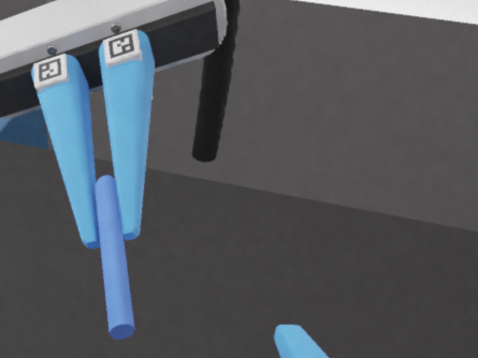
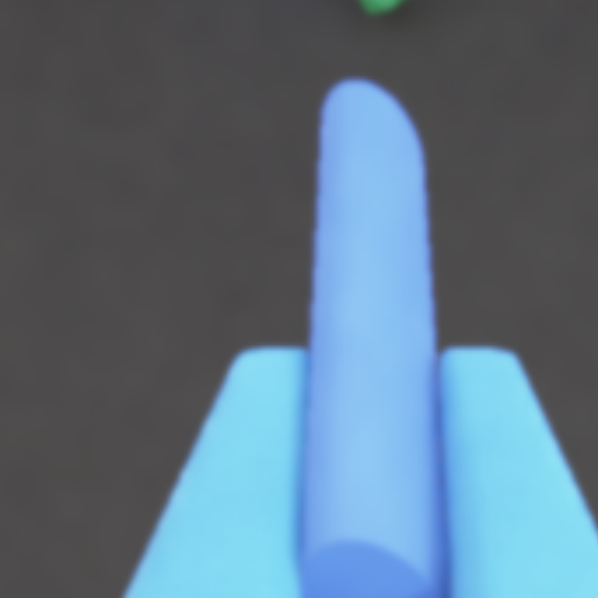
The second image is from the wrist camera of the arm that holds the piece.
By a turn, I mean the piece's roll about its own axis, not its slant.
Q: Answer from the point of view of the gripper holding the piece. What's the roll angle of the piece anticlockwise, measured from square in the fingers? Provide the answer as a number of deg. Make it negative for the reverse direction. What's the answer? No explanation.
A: 21

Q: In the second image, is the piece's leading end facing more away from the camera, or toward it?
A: Away

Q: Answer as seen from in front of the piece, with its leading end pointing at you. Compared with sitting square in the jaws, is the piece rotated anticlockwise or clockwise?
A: Clockwise
